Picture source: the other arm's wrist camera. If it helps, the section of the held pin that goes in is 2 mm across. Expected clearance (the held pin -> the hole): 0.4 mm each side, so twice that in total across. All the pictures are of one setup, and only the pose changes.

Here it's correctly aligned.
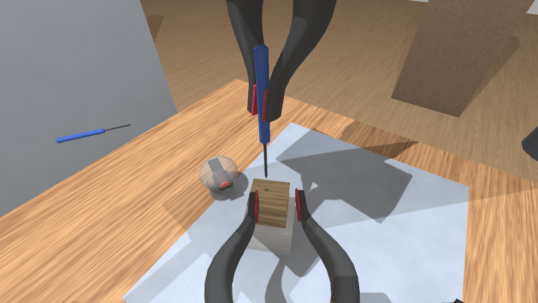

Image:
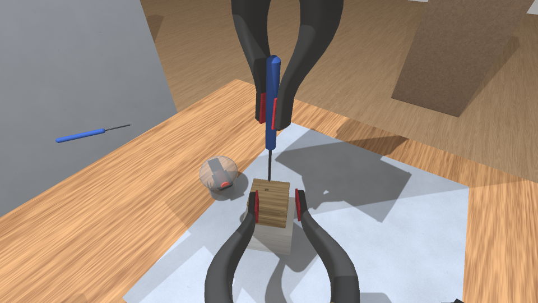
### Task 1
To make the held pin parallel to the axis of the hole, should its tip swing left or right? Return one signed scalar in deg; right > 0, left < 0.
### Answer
+2
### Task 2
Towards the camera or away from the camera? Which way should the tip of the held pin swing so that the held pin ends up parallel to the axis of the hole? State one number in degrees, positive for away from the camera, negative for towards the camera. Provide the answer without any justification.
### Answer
-2

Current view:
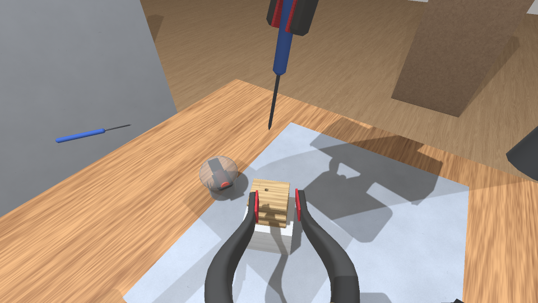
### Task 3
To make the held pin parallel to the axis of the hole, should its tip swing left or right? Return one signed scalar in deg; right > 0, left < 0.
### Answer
+9
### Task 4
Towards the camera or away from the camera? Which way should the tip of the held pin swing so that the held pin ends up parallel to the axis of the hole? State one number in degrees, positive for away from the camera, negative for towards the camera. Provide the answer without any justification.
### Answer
+3
